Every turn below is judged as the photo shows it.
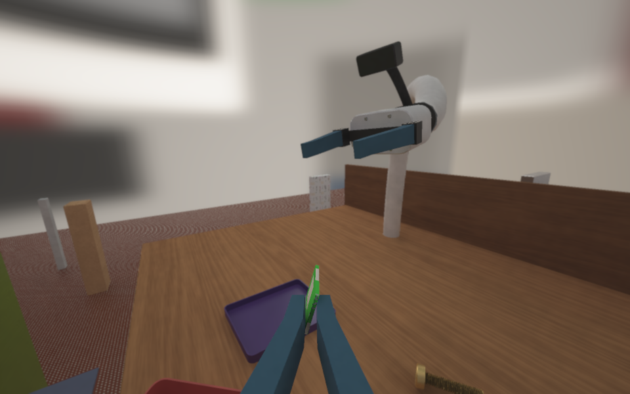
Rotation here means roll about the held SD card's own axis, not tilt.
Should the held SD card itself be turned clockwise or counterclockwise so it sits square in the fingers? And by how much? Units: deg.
15.9° counterclockwise
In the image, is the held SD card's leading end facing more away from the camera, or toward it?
Away
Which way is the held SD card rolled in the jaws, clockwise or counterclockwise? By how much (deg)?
15.9° clockwise
